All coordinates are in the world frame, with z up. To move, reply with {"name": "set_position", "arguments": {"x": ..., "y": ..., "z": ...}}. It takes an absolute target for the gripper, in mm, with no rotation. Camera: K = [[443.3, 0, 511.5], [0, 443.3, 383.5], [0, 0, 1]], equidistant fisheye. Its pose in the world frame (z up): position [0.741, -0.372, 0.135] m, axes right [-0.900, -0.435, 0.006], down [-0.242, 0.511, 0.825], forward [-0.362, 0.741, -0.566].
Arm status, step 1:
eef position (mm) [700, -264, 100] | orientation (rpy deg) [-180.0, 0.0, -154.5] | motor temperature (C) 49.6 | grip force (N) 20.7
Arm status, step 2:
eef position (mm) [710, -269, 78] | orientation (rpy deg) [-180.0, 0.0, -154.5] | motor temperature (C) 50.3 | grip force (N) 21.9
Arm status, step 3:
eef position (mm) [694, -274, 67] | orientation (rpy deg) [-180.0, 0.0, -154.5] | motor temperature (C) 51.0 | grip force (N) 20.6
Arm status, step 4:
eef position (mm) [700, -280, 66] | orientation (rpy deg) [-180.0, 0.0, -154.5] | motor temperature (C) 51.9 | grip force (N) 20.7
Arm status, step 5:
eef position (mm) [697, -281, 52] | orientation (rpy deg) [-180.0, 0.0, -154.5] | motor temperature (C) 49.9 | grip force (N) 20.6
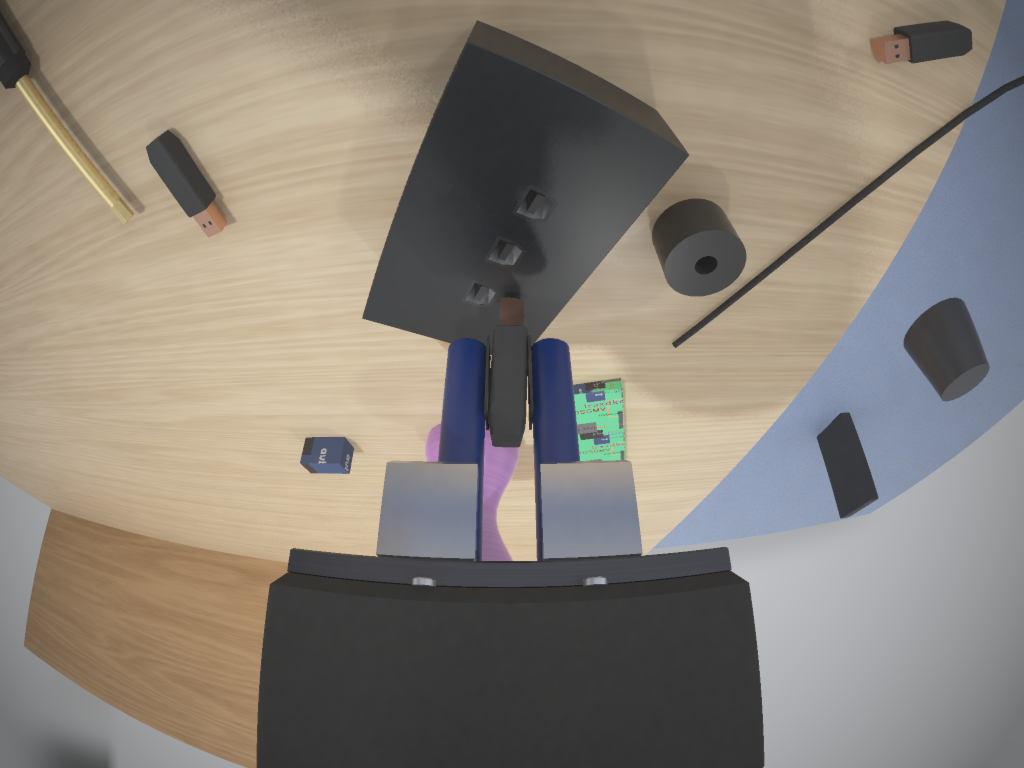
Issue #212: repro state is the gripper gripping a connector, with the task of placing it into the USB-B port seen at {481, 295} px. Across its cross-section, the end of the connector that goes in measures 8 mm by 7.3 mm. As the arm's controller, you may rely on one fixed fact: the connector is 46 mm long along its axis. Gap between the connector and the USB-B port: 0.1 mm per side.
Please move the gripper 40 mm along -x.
{"name": "set_position", "arguments": {"x": 657, "y": -281, "z": 52}}

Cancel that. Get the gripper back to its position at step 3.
{"name": "set_position", "arguments": {"x": 694, "y": -274, "z": 67}}

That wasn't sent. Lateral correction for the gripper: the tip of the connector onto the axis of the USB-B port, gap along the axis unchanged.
{"name": "set_position", "arguments": {"x": 707, "y": -278, "z": 52}}
